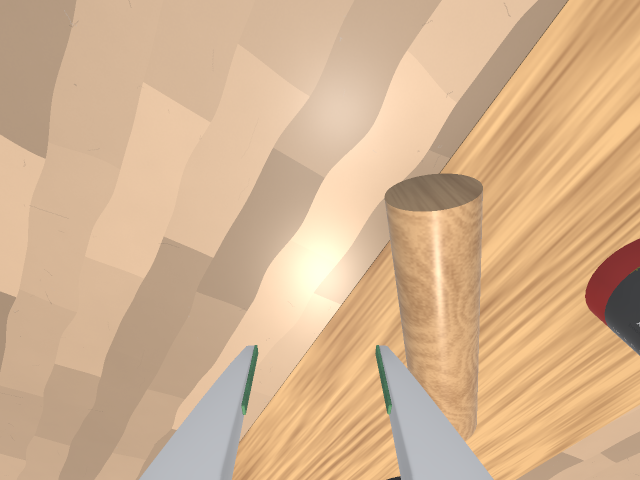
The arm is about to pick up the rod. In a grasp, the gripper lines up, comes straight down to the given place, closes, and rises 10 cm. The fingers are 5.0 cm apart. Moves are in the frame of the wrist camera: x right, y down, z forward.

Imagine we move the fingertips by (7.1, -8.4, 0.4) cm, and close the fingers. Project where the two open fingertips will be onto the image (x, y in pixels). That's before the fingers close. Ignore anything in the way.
(422, 154) and (536, 155)

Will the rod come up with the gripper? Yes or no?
No

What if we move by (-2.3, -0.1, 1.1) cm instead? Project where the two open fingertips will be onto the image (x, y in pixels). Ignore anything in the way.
(212, 338) and (320, 337)

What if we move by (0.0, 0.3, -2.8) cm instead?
(241, 386) and (390, 385)

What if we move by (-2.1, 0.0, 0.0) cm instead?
(209, 348) and (327, 348)

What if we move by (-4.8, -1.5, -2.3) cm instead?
(109, 327) and (251, 327)

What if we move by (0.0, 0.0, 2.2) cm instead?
(266, 333) and (367, 333)

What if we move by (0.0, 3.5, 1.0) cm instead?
(262, 417) and (371, 417)

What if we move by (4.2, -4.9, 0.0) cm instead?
(357, 234) and (474, 234)
